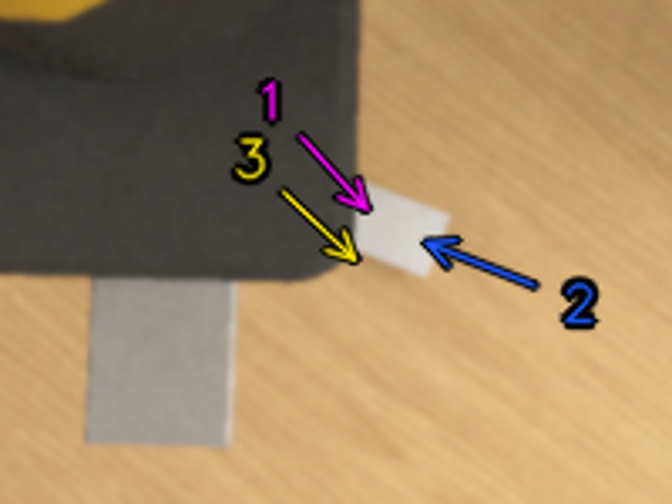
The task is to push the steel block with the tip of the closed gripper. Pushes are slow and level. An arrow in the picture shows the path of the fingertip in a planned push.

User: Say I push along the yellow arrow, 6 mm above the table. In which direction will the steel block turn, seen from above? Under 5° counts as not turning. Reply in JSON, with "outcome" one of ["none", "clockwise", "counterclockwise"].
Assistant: {"outcome": "counterclockwise"}
